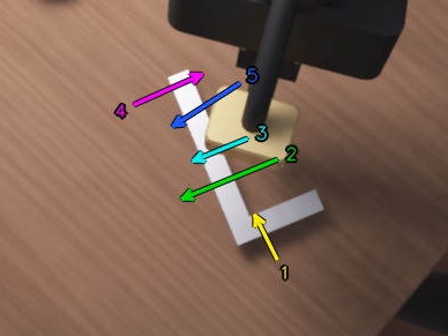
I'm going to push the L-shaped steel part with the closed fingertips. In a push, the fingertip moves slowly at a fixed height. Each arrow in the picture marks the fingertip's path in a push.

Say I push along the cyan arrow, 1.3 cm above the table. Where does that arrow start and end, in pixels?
From (246, 138) to (193, 160)

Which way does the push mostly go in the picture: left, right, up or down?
left

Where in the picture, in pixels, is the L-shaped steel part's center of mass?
(232, 173)

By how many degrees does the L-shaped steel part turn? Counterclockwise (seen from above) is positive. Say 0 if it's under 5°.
25
